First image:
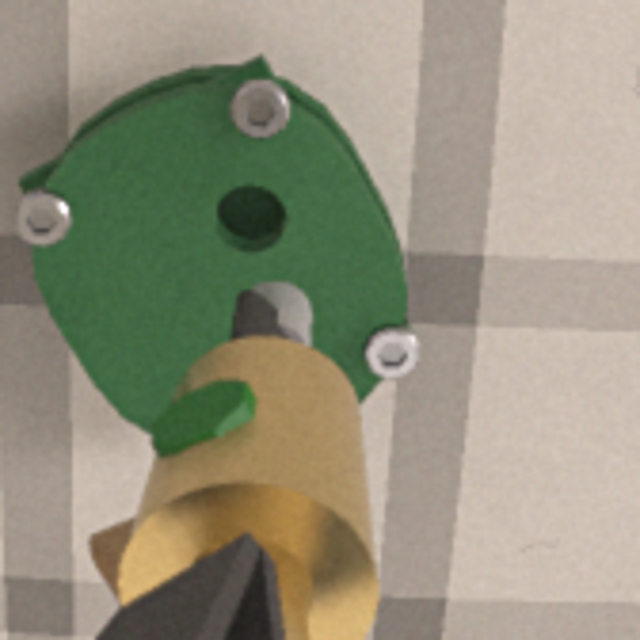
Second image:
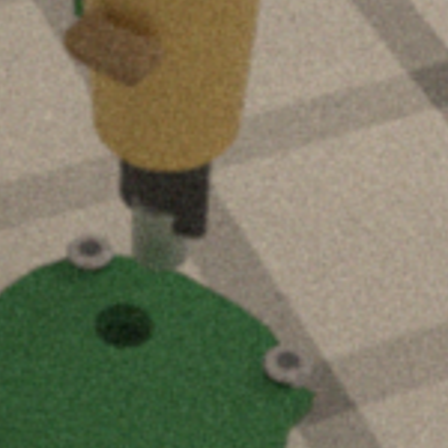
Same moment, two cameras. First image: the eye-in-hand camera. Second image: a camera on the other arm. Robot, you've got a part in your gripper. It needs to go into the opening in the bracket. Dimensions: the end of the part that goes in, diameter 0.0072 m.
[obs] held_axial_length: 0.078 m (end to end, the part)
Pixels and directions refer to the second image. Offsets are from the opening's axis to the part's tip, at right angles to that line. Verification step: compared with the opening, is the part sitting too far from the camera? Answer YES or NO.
NO
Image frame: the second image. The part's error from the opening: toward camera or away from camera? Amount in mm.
Toward camera, 2 mm.
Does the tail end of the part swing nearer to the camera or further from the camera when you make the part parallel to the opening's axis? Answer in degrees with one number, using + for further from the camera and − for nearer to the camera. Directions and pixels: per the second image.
+1
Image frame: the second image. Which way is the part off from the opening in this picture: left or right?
right
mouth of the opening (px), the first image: (250, 219)
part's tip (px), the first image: (275, 312)
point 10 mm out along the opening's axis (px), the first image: (247, 255)
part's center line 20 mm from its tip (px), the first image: (266, 411)
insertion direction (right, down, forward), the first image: [0.07, -0.35, 0.93]
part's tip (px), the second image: (161, 250)
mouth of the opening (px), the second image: (123, 325)
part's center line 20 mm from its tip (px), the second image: (166, 129)
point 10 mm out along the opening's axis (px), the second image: (125, 272)
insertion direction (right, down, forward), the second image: [-0.02, 0.63, 0.77]
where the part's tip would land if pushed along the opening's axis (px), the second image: (156, 337)
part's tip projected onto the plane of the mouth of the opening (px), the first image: (278, 250)
